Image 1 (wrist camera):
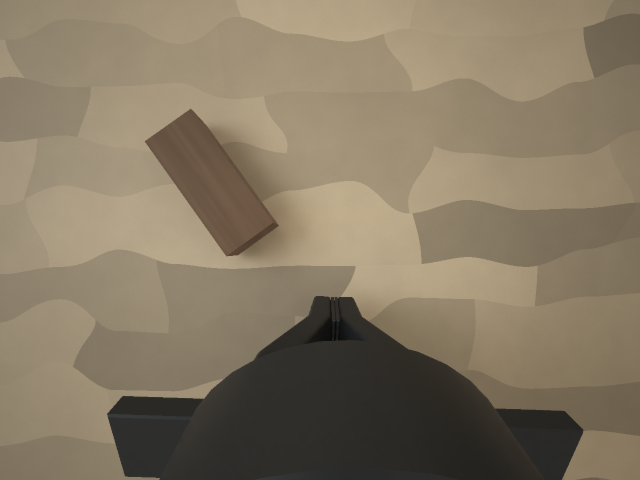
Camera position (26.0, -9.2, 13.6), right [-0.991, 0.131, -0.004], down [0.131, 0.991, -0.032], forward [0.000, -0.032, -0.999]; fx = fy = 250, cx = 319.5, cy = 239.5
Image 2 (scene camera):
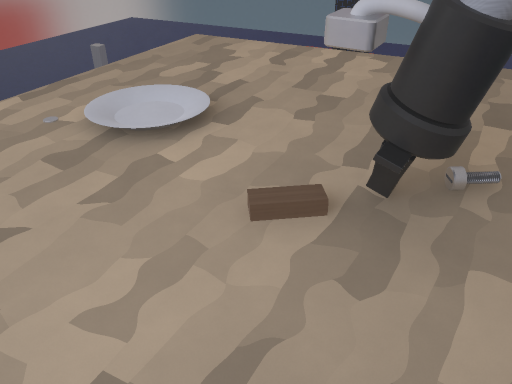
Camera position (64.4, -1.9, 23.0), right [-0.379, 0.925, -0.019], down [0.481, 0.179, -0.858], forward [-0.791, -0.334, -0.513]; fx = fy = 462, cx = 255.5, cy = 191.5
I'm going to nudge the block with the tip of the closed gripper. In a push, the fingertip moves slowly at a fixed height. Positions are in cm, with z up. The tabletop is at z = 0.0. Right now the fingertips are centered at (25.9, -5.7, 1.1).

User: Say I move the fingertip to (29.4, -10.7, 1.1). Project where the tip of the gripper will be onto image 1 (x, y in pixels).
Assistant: (250, 225)

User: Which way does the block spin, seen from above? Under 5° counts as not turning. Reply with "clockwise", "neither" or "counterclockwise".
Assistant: neither
